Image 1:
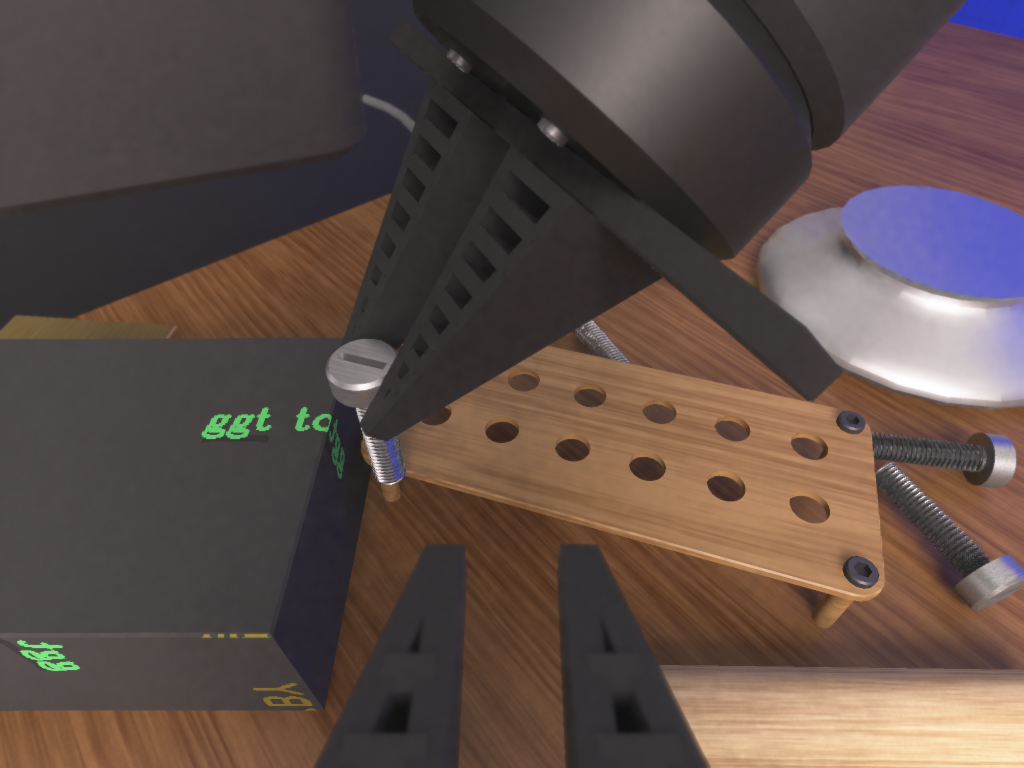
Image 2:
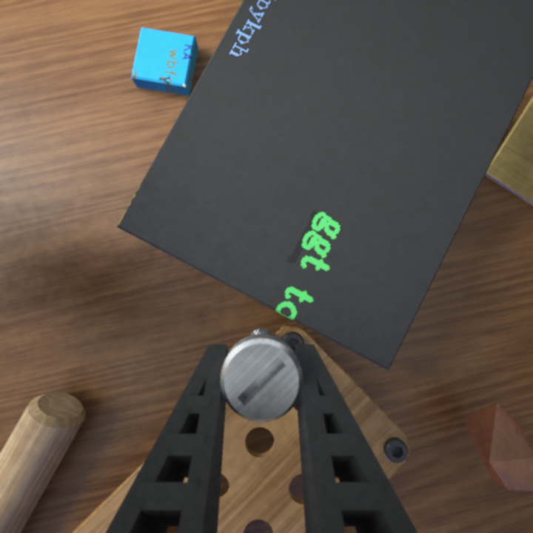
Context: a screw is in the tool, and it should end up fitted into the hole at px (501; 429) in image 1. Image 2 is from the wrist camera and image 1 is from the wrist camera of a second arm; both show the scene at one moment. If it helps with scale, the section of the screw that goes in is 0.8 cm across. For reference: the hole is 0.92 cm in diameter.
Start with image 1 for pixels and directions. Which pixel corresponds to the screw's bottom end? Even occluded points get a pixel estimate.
(390, 472)
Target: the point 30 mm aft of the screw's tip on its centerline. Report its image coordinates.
(369, 390)
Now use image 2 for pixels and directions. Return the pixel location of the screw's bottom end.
(261, 340)
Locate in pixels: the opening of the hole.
(259, 442)
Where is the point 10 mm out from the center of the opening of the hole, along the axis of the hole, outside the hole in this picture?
(259, 461)
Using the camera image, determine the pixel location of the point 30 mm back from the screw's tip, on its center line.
(261, 367)
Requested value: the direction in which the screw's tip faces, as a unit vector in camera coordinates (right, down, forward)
[0.00, 0.06, 1.00]
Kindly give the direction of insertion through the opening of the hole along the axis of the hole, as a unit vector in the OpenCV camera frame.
[0.00, 0.06, 1.00]
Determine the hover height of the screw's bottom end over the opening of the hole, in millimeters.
0 mm
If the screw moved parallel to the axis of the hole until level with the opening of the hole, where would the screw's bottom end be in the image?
(261, 340)
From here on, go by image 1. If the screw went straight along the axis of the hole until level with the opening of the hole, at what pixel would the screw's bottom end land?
(390, 473)
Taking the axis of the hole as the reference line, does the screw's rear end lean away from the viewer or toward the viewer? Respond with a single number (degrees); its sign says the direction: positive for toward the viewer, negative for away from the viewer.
0
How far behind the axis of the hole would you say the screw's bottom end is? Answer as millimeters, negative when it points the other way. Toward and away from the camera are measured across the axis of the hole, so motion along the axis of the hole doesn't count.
-9
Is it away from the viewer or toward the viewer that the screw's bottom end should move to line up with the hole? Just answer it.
away
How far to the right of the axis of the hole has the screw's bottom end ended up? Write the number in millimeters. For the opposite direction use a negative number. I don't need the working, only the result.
-30
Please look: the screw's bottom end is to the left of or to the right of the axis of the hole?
left
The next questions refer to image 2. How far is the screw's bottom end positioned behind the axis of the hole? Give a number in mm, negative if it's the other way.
-31
